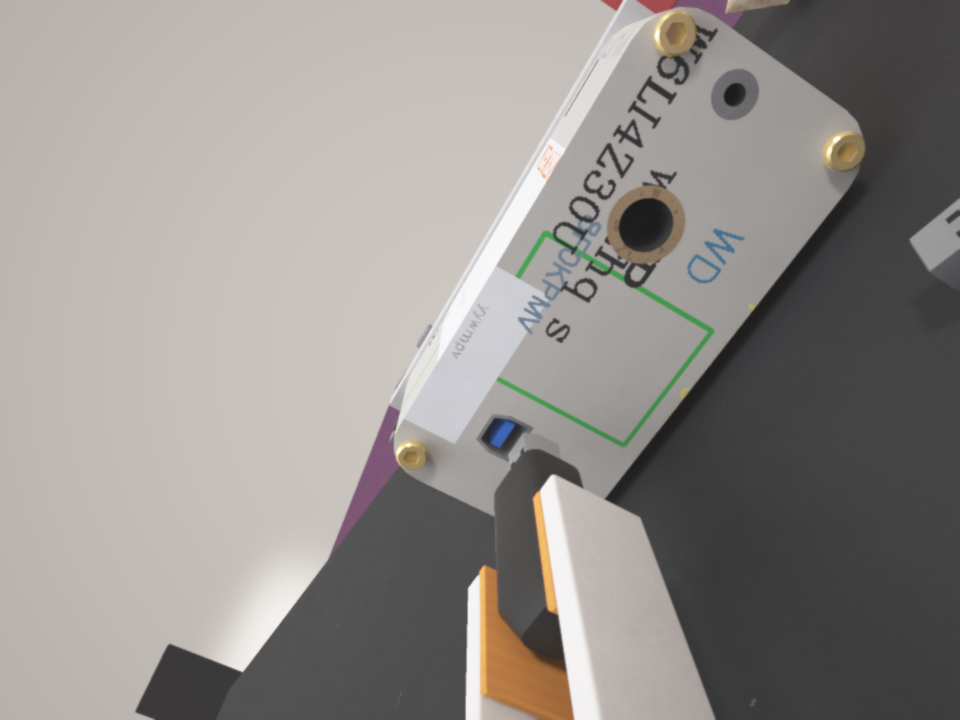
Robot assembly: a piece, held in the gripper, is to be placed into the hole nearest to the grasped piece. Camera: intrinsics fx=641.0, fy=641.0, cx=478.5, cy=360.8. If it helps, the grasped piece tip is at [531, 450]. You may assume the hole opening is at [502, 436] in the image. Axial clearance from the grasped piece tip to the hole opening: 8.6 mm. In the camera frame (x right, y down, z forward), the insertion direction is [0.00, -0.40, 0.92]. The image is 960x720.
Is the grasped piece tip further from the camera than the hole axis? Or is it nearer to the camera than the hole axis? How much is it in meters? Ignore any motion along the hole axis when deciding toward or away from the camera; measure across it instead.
0.0009 m nearer

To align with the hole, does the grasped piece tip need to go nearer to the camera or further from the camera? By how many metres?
0.0009 m further
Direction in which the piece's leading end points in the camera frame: [0.00, -0.40, 0.92]
